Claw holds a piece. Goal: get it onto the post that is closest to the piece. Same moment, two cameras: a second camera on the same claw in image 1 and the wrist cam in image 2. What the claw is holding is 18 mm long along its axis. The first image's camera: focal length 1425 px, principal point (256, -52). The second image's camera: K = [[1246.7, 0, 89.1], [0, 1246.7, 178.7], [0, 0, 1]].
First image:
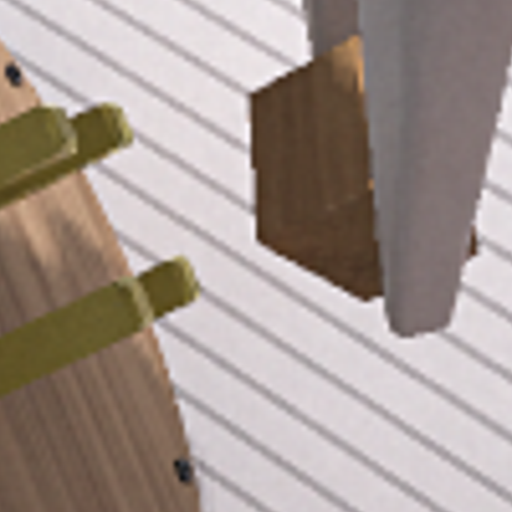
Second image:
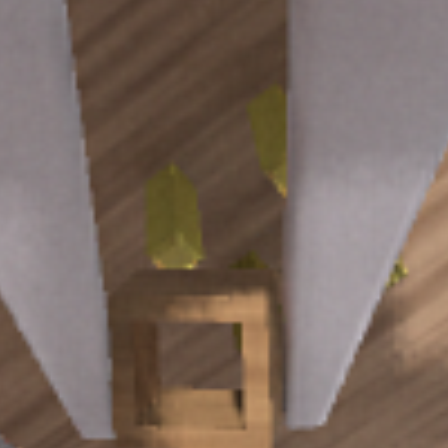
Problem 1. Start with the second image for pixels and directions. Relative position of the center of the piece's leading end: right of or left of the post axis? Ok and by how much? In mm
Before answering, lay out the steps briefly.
Leading end at (208, 340), post at (175, 260)
Gap along the axis ≈ 25.2 mm
Pushed straight on, it lands at (200, 264)
Its miss has a component of 24.5 px right
Scale that way ≈ 5.75 px/mm
Offset = 24.5 / 5.75 = 4.3 mm
Answer: right, 4.3 mm
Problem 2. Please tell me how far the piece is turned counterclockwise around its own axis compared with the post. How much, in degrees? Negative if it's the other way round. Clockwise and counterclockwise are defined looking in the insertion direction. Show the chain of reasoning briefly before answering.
Across its leading end, its midline runs from (136, 338) to (282, 341)
Matched to the post, that would run from (151, 380) to (266, 299)
So it's rolled about 36° clockwise
Answer: -36
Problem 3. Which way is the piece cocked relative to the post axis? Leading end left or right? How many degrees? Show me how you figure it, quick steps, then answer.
Leading end at (208, 340)
10 mm back along its center line: (197, 358)
If it were straight, that would be at (211, 375)
The difference has a component of 13.0 px left
At about 6.76 px/mm, that's 13.0 / 6.76 = 1.9 mm
Its tail end leans asin(1.9 / 10) = 11° that way, so its leading end points right
Answer: right, 11°
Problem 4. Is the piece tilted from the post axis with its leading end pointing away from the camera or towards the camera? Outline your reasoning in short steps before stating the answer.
Leading end at (208, 340)
10 mm back along its center line: (197, 358)
If it were straight, that would be at (211, 375)
The difference has a component of 15.7 px towards the camera
At about 5.74 px/mm, that's 15.7 / 5.74 = 2.7 mm
Its tail end leans asin(2.7 / 10) = 16° that way, so its leading end points away from the camera
Answer: away
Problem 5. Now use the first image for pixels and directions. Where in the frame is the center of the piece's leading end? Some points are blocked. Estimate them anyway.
(306, 197)
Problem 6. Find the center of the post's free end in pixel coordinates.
(141, 299)
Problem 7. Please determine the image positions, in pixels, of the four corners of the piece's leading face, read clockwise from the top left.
(246, 90), (351, 157), (367, 306), (254, 244)
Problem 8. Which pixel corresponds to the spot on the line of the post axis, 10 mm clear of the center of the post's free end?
(207, 268)
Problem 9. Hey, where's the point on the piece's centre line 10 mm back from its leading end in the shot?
(367, 168)
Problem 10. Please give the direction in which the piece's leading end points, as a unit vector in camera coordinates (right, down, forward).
[-0.76, 0.45, 0.47]
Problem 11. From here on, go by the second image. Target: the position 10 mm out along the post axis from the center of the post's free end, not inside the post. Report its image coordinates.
(177, 288)
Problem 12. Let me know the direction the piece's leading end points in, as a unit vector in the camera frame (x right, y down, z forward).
[0.25, -0.15, 0.96]
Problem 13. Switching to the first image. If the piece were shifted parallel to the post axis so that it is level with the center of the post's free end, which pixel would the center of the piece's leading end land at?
(140, 276)
